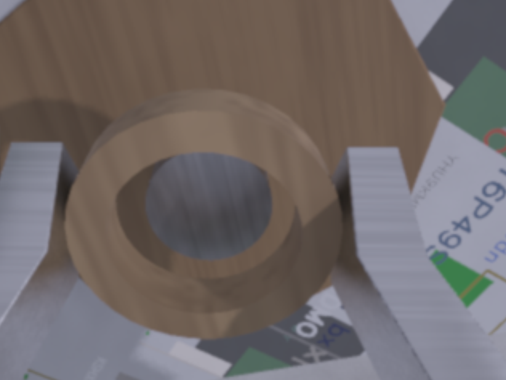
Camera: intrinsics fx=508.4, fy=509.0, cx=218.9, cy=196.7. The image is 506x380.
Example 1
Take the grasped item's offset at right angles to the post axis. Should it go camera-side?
No.
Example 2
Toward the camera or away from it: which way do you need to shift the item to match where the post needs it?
Away
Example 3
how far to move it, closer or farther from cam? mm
farther, 5.5 mm
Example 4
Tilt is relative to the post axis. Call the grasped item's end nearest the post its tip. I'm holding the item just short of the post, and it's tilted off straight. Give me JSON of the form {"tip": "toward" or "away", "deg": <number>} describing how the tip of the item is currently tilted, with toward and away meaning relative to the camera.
{"tip": "toward", "deg": 4}
